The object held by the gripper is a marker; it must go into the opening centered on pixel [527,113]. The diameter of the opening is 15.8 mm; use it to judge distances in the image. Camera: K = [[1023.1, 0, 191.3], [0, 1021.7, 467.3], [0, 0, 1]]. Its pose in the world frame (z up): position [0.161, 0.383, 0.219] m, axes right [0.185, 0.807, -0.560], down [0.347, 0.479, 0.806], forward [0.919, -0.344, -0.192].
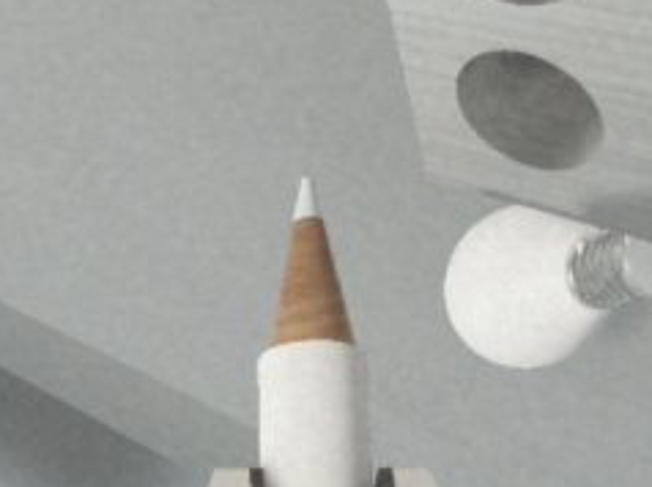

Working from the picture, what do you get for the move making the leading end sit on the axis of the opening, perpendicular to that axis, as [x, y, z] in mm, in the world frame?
[-26.0, 27.1, 0.0]
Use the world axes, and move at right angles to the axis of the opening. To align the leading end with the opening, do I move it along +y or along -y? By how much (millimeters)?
27.1 mm +y
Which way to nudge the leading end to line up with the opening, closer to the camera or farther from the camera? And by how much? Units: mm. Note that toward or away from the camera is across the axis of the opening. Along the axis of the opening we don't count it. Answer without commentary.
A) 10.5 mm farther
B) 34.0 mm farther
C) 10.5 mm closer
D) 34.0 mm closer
D
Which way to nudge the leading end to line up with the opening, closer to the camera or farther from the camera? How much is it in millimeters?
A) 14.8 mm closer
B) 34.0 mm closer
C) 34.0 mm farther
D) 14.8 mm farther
B
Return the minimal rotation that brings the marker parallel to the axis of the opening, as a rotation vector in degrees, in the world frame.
[33, -6, 0]
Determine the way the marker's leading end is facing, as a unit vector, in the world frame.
[-0.10, -0.55, -0.83]
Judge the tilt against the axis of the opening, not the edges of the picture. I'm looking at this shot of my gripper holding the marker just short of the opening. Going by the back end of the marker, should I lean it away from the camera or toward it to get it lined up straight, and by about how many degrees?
Away from the camera, 7°
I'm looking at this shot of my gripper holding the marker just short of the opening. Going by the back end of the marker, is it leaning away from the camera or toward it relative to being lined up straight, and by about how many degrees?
Toward the camera, 7°
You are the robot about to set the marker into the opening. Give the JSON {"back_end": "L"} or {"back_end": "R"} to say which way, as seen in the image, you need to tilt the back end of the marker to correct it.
{"back_end": "L"}
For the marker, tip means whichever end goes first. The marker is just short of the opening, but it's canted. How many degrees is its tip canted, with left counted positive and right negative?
+33°
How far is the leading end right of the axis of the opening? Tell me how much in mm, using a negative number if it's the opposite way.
-16.0
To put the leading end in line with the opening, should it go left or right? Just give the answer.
Right
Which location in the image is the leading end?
[307, 179]
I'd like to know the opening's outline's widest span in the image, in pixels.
160
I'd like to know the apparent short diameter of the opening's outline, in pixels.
104
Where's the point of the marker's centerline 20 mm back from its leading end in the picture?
[311, 322]
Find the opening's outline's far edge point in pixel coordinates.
[494, 149]
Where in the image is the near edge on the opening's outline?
[565, 70]
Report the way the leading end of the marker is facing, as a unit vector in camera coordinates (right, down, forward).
[0.00, -0.97, 0.25]
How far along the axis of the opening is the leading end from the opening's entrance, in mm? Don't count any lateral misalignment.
1.6 mm
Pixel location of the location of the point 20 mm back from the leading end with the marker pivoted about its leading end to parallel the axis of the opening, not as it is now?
[222, 298]
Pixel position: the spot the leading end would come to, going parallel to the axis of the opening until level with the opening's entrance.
[313, 170]
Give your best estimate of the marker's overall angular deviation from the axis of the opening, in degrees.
34
